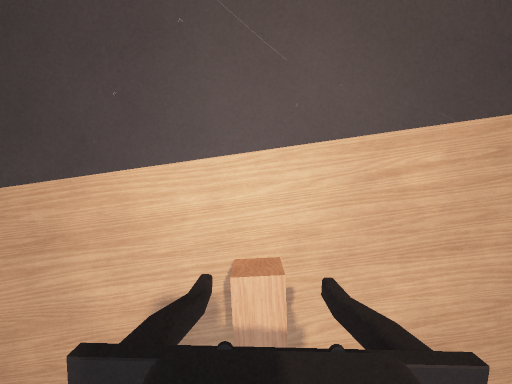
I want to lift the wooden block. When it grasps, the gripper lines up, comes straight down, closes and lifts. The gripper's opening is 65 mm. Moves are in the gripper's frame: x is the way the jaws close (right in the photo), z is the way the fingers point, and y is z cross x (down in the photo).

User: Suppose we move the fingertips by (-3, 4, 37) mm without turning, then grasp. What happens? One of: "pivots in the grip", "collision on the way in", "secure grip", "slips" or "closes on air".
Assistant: secure grip
